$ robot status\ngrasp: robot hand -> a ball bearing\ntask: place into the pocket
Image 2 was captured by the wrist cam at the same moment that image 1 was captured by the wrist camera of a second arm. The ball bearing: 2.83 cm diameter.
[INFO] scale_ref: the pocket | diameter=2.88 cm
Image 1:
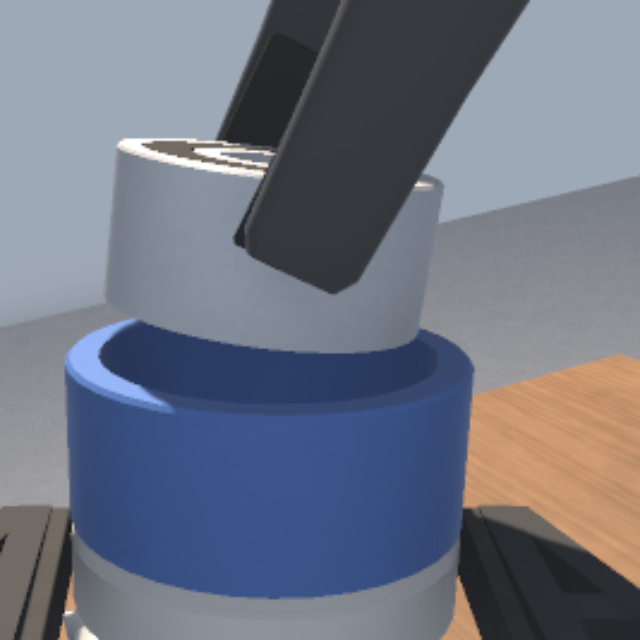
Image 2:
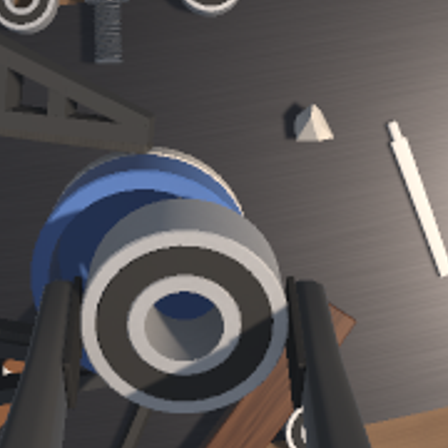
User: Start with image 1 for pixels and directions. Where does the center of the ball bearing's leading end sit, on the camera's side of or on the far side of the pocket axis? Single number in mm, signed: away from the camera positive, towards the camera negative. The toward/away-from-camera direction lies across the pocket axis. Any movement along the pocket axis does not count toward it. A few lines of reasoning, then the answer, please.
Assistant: Image 1: leading end at (260,307), pocket at (267,351)
Image 2: leading end at (184,287), pocket at (144,281)
Let g be the gap along the axis, d the offset away from image 1's camera, and s the offset to the right in image 1
s ≈ -0.7 mm
In image 1 it looks 3.9 mm out along the axis: 0.96 g + 0.27 d = 3.9
In image 2 it looks 6.0 mm across the axis (right is positive): 1.0 d - 0.05 s = 6.0
Solving: g = 2.4 mm, d = 6.0 mm
Answer: 6.0
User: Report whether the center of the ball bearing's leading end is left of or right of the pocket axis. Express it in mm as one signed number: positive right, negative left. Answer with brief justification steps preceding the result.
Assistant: Leading end at (260,307), pocket at (267,351)
Gap along the axis ≈ 2.4 mm
Pushed straight in, it lands at (259,333)
Its miss has a component of 8.1 px left
Scale that way ≈ 11.35 px/mm
Offset = 8.1 / 11.35 = 0.7 mm
Answer: -0.7
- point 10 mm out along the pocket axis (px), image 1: (269,234)
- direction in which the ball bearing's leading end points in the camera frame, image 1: [-0.11, 0.95, 0.29]
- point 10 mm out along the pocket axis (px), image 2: (142,302)
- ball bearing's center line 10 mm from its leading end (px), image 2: (184,316)
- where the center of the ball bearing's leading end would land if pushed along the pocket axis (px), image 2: (184,282)
